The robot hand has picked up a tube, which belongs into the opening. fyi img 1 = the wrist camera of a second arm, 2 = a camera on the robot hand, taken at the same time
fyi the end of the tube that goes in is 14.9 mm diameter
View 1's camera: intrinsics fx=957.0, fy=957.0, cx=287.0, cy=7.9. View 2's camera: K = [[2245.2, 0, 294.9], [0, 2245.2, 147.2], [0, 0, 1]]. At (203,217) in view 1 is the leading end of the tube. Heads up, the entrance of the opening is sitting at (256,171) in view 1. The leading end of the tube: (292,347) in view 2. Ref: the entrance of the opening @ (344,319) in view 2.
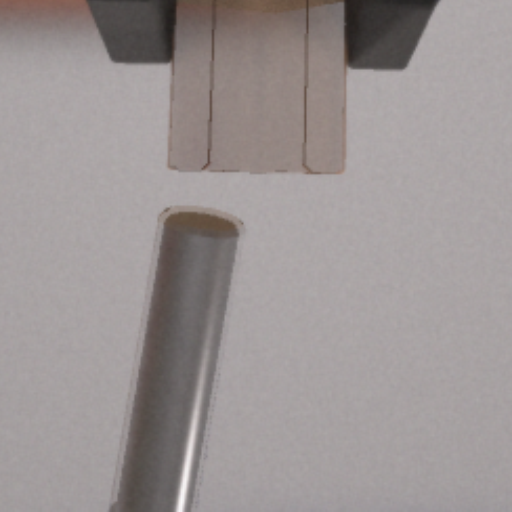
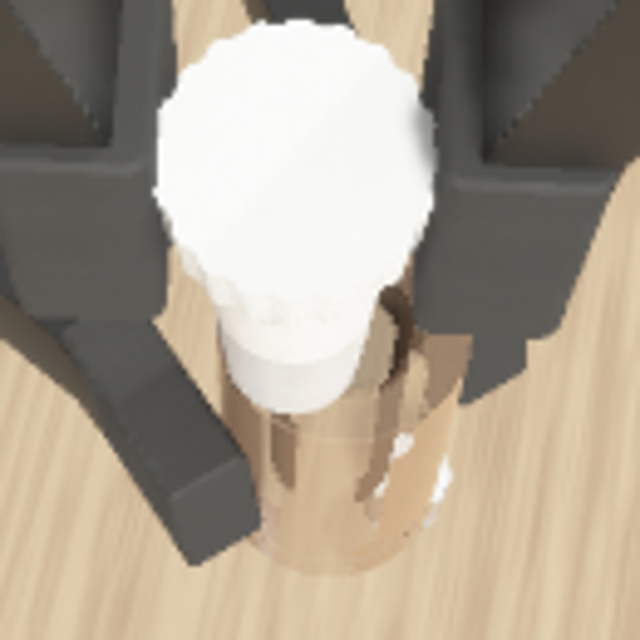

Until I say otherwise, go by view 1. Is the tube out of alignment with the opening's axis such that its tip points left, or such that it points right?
right
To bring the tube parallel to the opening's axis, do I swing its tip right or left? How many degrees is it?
left, 8°
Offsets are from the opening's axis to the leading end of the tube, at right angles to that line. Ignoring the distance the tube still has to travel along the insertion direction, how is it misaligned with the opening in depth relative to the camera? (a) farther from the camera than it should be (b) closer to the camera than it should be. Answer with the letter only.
a
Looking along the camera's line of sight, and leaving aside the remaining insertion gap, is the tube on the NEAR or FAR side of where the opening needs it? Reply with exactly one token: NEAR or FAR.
FAR
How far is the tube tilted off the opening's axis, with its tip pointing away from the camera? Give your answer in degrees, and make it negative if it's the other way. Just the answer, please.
-12
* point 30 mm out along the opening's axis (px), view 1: (251,360)
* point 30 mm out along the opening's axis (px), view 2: (355,212)
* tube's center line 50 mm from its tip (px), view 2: (293,282)
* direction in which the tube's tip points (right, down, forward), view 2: [0.00, 0.20, 0.98]
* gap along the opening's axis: 7.8 mm
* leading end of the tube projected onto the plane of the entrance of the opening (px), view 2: (291,372)
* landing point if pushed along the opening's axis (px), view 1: (205,170)
